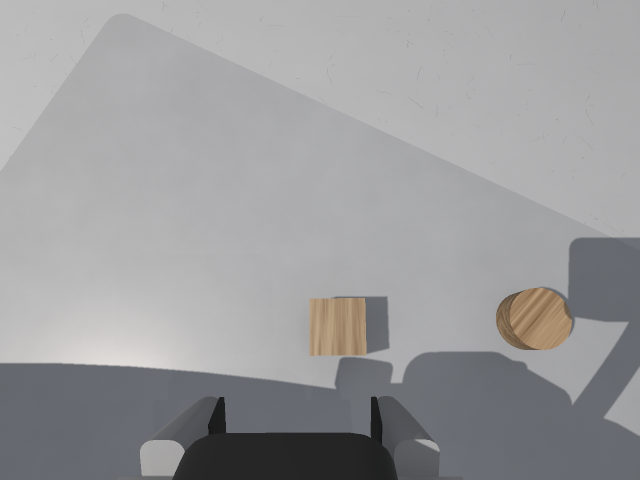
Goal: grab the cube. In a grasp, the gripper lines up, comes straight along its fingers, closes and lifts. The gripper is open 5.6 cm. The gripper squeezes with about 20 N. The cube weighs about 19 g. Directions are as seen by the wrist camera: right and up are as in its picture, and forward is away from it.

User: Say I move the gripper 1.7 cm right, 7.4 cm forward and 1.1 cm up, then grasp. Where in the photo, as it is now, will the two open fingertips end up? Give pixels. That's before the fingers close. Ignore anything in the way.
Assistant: (284, 345) and (387, 345)

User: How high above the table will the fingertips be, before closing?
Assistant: 3.7 cm

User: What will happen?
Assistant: The fingers miss it, and close on air.

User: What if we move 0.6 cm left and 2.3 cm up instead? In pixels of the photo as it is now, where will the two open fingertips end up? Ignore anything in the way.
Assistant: (211, 355) and (356, 355)

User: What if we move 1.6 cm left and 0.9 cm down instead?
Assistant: (184, 439) and (328, 439)

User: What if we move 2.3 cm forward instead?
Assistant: (236, 396) and (365, 396)

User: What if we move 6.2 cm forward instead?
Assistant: (249, 371) and (357, 371)

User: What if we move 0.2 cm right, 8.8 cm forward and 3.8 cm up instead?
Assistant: (260, 291) and (358, 291)

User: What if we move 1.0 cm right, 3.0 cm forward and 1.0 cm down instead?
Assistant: (261, 413) and (386, 412)

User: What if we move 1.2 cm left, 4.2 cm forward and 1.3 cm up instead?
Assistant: (217, 355) and (335, 355)
